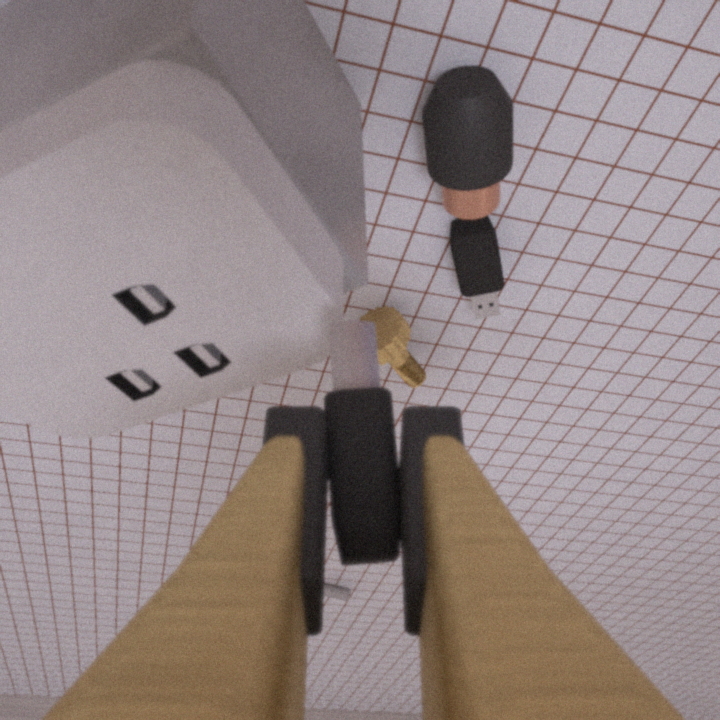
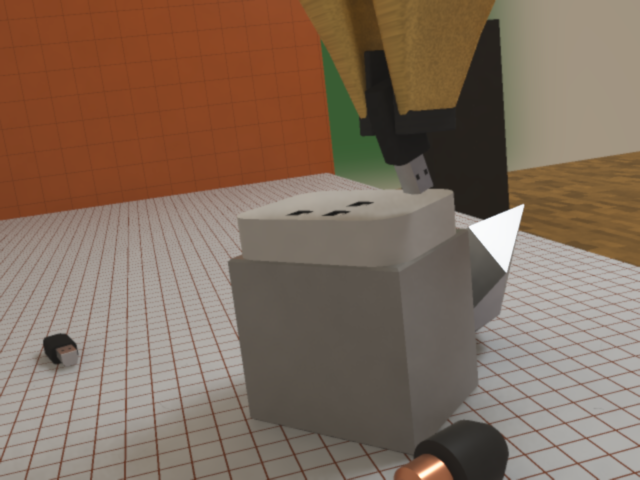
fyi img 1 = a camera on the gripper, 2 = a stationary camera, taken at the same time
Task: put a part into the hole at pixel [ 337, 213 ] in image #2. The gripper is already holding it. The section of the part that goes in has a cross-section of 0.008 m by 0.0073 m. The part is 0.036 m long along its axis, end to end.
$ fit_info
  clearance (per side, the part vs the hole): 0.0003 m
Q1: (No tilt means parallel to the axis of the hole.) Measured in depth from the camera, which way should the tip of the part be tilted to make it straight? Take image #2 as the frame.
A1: Toward the camera

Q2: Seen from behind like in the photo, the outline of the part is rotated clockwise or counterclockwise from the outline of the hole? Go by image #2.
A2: clockwise

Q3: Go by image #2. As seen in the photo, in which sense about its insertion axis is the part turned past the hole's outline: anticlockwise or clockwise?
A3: clockwise

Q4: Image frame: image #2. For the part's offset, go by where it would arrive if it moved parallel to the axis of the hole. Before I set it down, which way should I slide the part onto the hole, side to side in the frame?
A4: Left

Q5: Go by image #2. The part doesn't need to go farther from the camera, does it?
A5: Yes, it does.

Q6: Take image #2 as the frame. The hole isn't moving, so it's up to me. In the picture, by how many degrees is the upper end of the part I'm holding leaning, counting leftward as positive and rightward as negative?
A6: 14°
